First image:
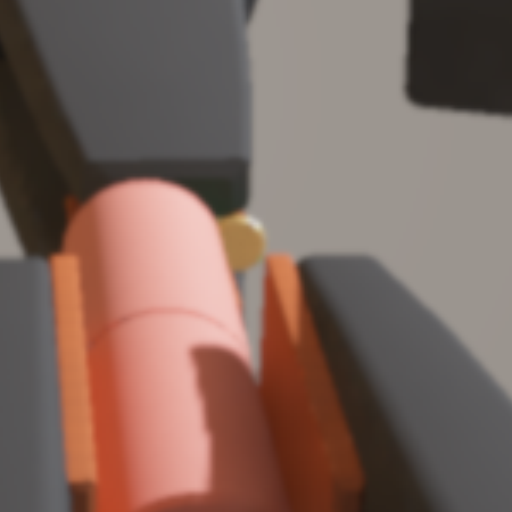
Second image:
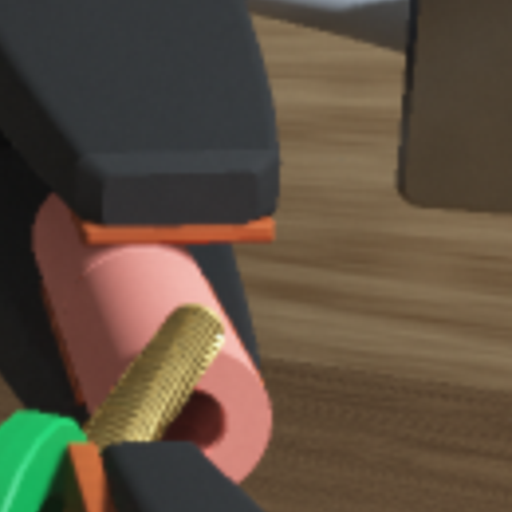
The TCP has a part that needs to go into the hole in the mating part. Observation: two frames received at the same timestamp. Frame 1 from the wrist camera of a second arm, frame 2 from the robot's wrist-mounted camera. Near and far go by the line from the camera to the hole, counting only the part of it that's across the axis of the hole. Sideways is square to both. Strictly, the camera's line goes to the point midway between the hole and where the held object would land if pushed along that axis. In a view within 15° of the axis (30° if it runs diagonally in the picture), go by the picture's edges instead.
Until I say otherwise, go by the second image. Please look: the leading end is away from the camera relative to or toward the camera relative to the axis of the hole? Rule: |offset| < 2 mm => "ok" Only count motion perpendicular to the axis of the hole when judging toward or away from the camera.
Toward
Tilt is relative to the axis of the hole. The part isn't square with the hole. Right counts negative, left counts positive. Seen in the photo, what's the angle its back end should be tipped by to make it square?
-27°
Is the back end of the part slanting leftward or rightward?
It slants leftward.
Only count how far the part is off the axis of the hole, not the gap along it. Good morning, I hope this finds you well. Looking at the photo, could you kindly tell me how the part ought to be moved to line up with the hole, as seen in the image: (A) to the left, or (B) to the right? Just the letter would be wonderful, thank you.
A
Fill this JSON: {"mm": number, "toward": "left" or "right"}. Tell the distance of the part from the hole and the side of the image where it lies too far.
{"mm": 4, "toward": "right"}
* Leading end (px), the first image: [240, 244]
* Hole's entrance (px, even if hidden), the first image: [141, 253]
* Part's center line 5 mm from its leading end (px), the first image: [228, 244]
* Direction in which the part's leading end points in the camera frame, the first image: [0.09, -0.11, -0.99]
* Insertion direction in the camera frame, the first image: [0.01, 0.37, -0.93]
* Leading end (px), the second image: [196, 329]
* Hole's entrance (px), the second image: [185, 425]
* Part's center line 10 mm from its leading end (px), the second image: [156, 384]
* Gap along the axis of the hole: 1 mm
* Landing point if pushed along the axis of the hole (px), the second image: [193, 323]
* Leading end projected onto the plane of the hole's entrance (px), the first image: [241, 250]
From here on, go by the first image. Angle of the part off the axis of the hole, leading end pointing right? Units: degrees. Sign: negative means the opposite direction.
11
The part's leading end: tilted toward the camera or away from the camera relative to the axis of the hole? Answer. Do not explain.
Toward
